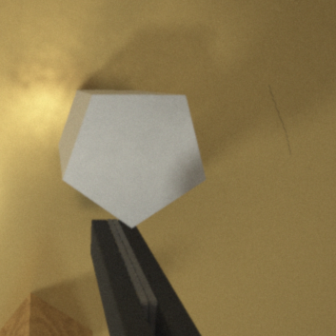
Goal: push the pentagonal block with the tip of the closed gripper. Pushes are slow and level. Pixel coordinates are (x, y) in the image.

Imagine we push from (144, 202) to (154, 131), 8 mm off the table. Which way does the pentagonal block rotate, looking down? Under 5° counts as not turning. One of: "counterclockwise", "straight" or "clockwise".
counterclockwise
